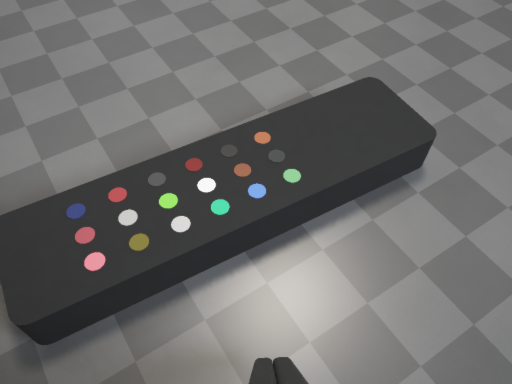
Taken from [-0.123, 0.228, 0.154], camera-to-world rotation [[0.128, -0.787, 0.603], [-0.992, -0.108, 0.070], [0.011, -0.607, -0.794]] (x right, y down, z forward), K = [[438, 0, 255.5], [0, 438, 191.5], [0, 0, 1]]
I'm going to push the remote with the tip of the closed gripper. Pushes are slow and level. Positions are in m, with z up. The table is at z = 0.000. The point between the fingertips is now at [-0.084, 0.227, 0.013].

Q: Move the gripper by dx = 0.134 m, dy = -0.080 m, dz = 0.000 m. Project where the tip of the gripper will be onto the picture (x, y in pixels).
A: [467, 105]

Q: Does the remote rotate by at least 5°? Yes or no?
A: No

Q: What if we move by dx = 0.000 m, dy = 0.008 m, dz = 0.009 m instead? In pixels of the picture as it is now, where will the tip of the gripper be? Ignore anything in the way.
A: [248, 355]
